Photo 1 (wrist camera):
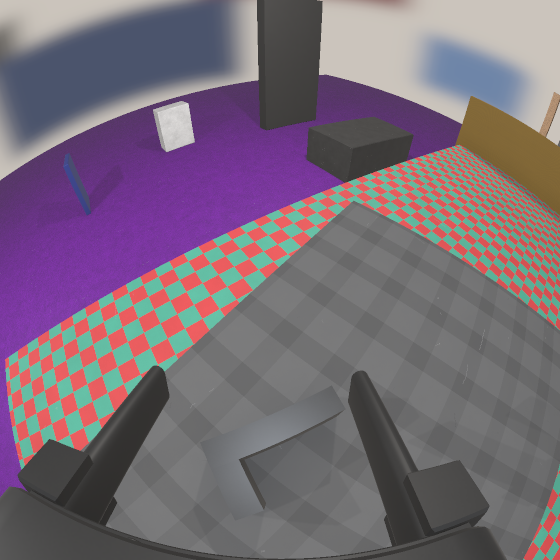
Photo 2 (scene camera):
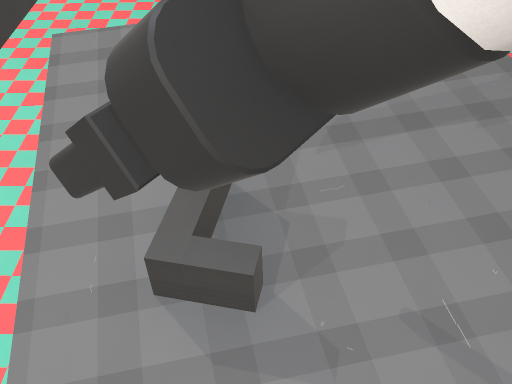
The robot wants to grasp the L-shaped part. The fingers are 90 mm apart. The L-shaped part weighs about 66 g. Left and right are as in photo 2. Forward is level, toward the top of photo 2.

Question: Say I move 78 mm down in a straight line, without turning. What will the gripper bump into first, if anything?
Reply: The L-shaped part
